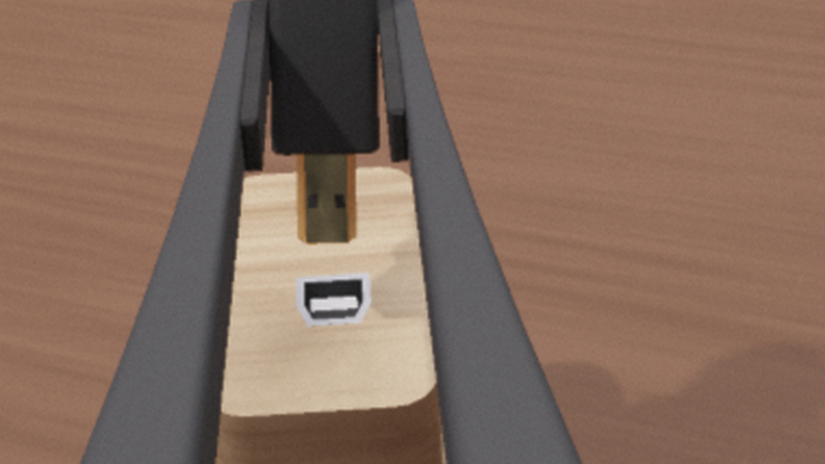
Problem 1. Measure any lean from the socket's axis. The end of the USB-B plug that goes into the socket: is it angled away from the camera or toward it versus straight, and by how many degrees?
Toward the camera, 27°

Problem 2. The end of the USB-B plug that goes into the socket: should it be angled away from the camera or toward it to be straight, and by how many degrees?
Away from the camera, 27°

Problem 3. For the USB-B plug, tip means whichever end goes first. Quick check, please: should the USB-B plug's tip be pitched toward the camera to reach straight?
No

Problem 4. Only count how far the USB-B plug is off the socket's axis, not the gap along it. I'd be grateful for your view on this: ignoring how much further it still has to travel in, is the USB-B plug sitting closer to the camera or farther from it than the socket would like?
closer

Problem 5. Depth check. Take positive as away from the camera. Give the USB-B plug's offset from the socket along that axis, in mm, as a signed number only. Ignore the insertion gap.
-2.7

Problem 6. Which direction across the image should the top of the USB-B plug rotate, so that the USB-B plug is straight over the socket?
Left
